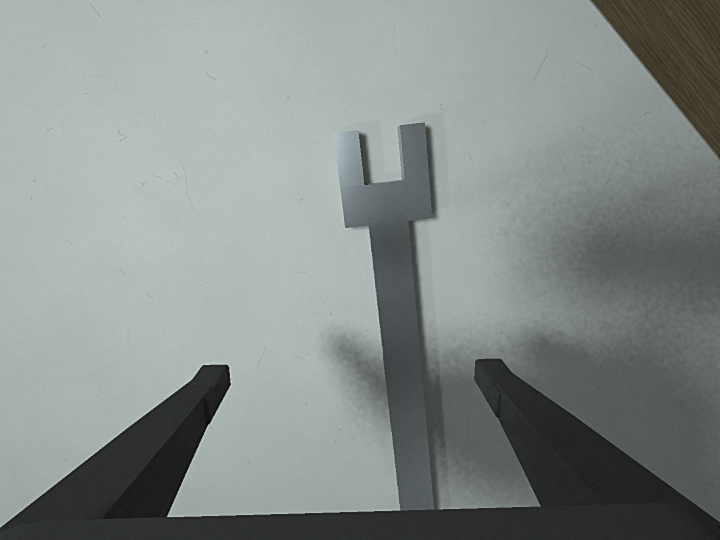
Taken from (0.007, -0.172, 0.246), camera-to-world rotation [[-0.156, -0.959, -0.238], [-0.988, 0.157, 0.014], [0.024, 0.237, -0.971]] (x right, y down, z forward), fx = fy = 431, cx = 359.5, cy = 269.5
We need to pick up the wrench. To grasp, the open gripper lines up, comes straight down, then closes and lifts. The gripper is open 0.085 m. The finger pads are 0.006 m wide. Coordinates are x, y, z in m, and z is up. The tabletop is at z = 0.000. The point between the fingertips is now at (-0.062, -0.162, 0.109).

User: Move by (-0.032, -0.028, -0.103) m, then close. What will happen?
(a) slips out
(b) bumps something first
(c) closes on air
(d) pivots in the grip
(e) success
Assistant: e
